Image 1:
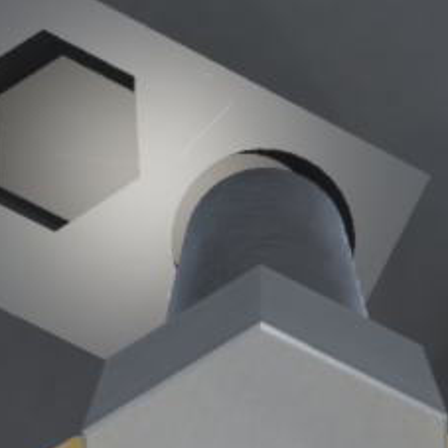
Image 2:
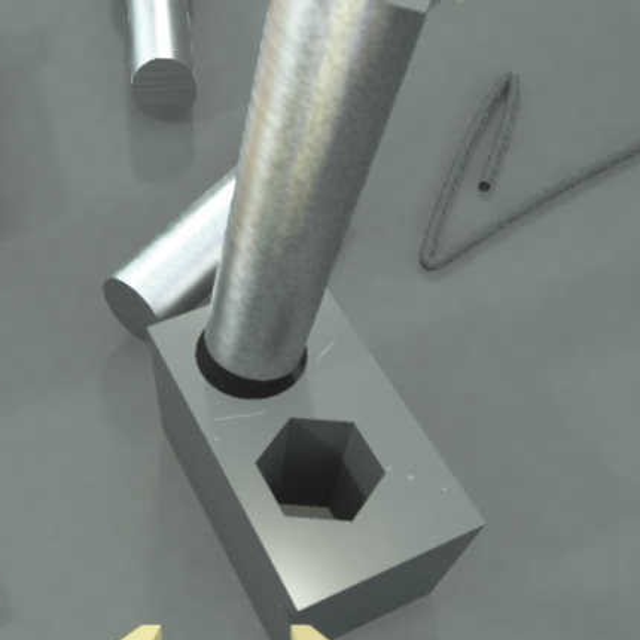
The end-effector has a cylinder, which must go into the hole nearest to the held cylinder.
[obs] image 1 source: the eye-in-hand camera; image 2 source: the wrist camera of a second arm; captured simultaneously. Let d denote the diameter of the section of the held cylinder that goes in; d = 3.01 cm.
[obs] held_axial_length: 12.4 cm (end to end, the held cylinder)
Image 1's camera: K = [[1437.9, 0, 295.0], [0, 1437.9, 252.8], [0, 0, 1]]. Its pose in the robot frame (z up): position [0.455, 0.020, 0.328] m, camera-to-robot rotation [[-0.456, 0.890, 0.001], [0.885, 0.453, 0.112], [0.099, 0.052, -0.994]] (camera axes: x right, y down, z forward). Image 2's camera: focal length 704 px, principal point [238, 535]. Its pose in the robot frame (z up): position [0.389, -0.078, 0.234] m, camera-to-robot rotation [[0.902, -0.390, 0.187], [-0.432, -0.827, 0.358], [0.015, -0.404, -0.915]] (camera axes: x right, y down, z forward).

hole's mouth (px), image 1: [263, 240]
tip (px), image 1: [265, 247]
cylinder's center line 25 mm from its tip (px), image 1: [266, 281]
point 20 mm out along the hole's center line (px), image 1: [272, 245]
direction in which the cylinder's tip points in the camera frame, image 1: [-0.02, -0.23, 0.97]
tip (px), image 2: [254, 341]
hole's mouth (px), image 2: [251, 352]
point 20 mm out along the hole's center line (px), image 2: [253, 307]
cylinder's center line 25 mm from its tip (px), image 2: [272, 275]
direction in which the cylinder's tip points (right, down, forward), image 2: [-0.18, 0.48, 0.86]
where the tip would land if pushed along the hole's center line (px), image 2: [253, 350]
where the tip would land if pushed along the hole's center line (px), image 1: [263, 246]
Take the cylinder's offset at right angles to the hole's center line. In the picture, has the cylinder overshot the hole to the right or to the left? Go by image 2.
It has overshot to the right.
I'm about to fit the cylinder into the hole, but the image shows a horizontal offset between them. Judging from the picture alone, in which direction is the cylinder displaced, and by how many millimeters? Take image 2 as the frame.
Right, 1 mm.
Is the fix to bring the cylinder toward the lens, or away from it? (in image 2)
Toward the lens, 1 mm.
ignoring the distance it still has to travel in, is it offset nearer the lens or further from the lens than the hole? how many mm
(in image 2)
further from the lens, 1 mm
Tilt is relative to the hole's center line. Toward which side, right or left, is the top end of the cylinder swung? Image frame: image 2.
right
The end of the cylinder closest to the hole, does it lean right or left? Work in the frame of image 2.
It leans left.
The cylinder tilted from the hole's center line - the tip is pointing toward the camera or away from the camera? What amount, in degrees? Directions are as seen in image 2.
6° toward
